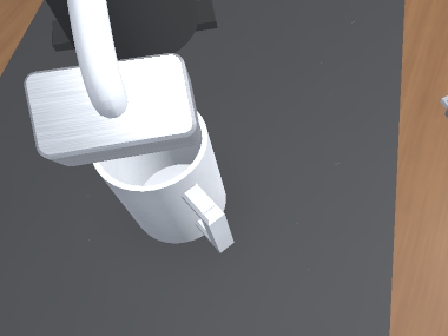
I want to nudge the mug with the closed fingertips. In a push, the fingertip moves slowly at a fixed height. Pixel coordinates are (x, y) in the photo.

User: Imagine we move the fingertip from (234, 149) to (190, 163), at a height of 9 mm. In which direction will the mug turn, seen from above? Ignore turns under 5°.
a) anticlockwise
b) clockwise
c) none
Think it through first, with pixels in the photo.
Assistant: In the photo, it goes mostly left.
The center of mass is at (174, 184). Projected to the push's height, it's at (182, 201).
The push's line passes above the center of mass.
Pushing left, above the center of mass, turns it counterclockwise.
Answer: a
